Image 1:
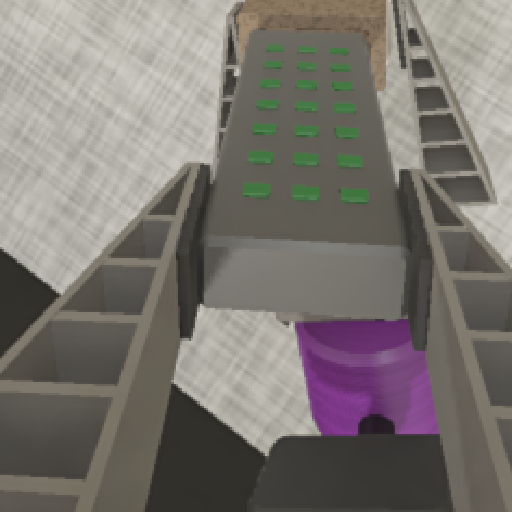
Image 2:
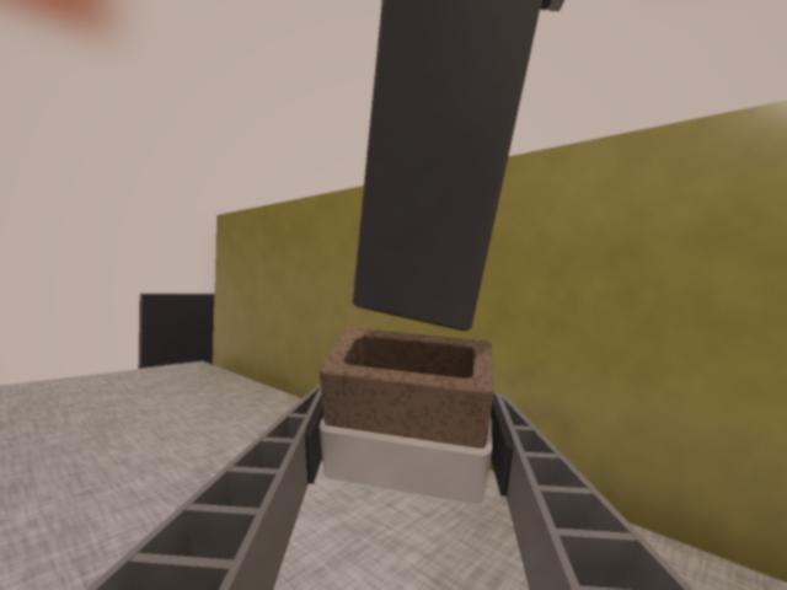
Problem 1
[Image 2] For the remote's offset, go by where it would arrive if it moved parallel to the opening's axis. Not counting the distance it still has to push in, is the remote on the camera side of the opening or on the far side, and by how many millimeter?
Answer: On the far side, 5.9 mm.
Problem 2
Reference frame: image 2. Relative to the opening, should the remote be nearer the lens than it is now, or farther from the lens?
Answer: Nearer
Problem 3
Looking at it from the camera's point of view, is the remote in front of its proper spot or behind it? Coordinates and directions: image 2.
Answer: behind
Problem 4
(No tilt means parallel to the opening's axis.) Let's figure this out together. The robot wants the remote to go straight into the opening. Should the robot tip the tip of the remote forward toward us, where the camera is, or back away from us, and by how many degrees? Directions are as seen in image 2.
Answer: Back away from us, 4 degrees.
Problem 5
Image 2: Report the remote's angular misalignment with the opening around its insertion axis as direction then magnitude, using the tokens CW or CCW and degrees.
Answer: CW 4
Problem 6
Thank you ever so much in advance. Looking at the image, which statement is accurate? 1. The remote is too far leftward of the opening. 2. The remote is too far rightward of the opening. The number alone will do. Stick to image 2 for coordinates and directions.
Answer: 2
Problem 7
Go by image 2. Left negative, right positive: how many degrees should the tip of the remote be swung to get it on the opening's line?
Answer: 7°
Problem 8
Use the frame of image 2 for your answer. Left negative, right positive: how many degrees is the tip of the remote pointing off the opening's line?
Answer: -7°
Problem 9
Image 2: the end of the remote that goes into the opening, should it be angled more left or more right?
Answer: right
